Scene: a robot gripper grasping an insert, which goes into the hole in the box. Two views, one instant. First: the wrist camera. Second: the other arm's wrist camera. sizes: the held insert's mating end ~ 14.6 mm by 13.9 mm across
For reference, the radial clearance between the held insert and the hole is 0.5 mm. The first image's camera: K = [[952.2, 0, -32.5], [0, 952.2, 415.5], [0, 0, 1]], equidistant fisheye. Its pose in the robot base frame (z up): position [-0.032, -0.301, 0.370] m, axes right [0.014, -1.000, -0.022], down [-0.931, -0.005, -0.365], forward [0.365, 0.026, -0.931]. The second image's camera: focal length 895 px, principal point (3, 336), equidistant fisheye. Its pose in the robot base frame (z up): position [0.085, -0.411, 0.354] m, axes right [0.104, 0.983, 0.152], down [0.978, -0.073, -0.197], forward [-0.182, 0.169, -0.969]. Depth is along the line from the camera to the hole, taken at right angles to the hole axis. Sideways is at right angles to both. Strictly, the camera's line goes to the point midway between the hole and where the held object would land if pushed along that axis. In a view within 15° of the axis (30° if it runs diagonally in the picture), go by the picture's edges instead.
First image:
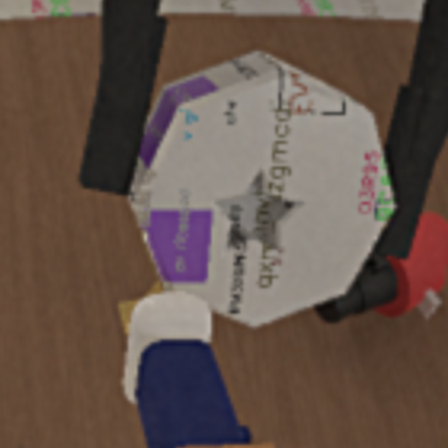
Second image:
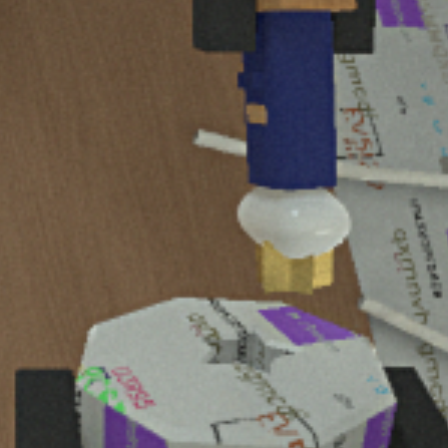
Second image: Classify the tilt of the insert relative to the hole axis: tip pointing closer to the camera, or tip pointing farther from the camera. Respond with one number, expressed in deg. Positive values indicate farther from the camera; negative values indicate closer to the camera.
-7
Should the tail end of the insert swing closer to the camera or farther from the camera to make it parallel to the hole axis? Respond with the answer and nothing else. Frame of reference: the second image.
Closer
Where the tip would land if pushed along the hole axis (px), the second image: (292, 293)
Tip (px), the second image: (292, 285)
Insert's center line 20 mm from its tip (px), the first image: (175, 379)
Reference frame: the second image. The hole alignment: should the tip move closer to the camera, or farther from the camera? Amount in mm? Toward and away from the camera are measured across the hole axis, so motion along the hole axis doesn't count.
25.7 mm closer
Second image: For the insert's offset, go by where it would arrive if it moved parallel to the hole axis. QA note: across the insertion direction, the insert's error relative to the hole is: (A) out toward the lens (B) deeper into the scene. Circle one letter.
B
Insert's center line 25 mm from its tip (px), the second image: (291, 150)
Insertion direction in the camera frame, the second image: [0.03, 0.91, 0.42]
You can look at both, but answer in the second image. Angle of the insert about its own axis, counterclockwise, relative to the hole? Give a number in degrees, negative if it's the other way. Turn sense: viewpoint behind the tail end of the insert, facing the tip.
0
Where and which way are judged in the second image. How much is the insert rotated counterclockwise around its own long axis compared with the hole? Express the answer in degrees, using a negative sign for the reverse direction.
0
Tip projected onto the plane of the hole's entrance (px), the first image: (152, 308)
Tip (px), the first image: (154, 312)
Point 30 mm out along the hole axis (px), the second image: (260, 164)
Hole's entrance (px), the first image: (256, 217)
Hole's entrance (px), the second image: (246, 348)
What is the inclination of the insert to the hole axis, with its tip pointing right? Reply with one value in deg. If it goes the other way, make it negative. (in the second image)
5
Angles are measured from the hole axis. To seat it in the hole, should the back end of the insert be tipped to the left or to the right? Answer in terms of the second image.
right
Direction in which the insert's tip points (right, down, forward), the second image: [0.08, 0.96, 0.28]
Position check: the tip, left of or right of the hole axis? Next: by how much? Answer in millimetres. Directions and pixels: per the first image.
25.9 mm left
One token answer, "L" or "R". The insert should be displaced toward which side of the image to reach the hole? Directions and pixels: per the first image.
R
